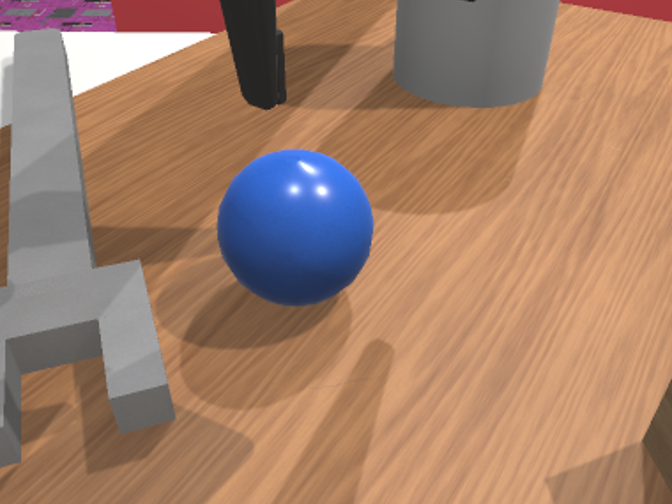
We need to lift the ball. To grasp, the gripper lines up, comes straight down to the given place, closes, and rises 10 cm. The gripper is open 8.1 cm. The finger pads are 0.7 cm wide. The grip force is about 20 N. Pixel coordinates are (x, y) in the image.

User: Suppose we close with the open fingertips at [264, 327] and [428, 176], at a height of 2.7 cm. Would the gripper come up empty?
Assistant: Yes
